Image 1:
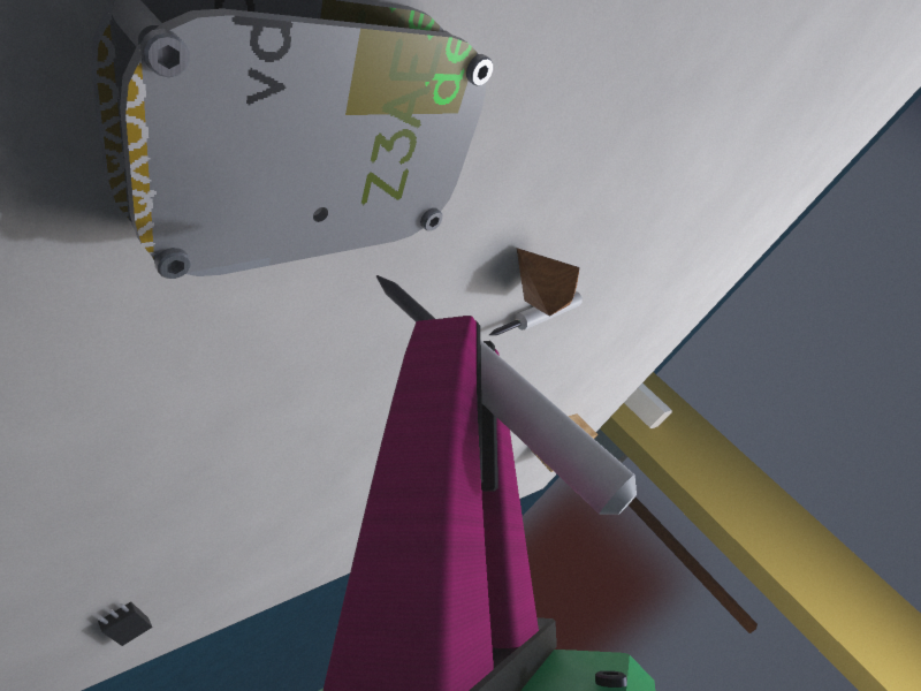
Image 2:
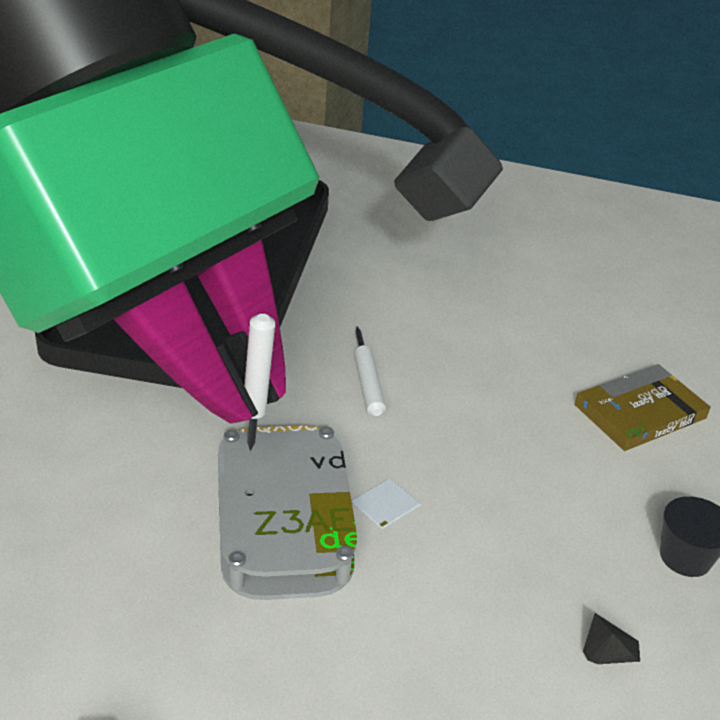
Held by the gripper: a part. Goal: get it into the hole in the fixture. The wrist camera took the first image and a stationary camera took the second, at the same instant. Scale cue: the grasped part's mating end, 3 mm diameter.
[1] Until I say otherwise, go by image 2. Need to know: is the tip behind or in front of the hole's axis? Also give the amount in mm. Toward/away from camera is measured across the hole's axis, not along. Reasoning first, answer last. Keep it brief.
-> Image 2: tip at (250, 450), hole at (249, 492)
Image 1: tip at (376, 275), hole at (320, 214)
Let g be the gap along the axis, d the offset away from image 2's camera, and s the offset to the right in image 2
s ≈ 0.1 mm
In image 2 it looks 14.7 mm out along the axis: 0.7 g + 0.72 d = 14.7
In image 1 it looks 15.2 mm out along the axis: 0.72 g - 0.49 d - 0.49 s = 15.2
Solving: g = 21.1 mm, d = -0.1 mm
=> In front, 0.1 mm
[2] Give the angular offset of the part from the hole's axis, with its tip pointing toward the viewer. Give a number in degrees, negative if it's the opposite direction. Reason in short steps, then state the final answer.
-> If it were straight, the part would be seen about 47° from end-on
It's seen about 43° from end-on
Its rear end leans 47 - 43 = 4° toward the viewer, so its tip points away from the viewer
=> -4
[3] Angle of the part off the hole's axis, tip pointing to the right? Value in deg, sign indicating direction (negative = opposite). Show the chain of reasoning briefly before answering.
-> Tip at (250, 450)
50 mm back along its center line: (260, 343)
If it were straight, that would be at (251, 337)
The difference has a component of 9.5 px to the right
At about 3.12 px/mm, that's 9.5 / 3.12 = 3.0 mm
Its rear end leans asin(3.0 / 50) = 3° that way, so its tip points to the left
=> -3
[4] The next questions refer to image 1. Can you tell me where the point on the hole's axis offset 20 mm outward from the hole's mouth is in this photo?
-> (372, 273)
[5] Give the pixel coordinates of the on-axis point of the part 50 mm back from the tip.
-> (572, 454)
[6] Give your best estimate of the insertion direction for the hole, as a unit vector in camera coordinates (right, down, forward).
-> [-0.61, -0.67, 0.43]
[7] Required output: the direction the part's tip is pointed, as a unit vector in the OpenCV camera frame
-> [-0.67, -0.61, 0.42]
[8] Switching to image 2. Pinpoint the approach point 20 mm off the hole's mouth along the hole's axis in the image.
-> (249, 452)
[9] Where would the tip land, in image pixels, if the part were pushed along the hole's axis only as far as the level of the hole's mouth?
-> (250, 492)
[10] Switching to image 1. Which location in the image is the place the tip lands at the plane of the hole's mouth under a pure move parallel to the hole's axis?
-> (321, 214)
